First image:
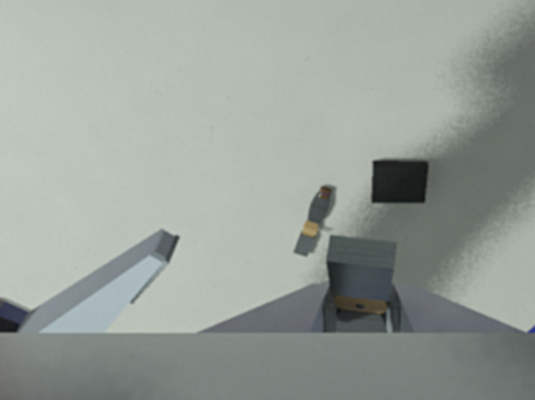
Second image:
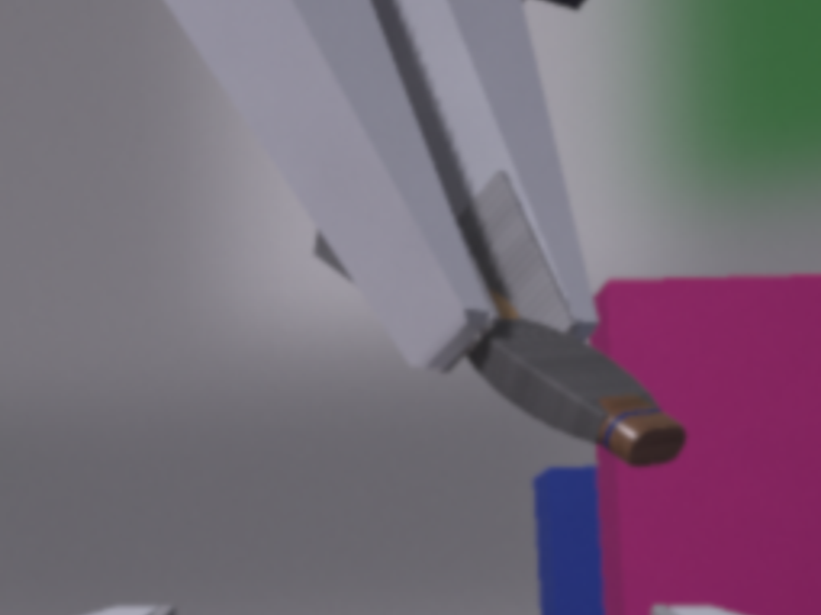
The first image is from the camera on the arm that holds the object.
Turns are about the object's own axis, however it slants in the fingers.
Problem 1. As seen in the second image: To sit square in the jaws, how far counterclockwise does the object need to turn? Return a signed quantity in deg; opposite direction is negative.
-7

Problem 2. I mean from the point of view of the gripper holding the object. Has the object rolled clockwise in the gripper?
Yes

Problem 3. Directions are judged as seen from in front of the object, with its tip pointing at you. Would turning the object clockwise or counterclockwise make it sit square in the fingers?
Clockwise
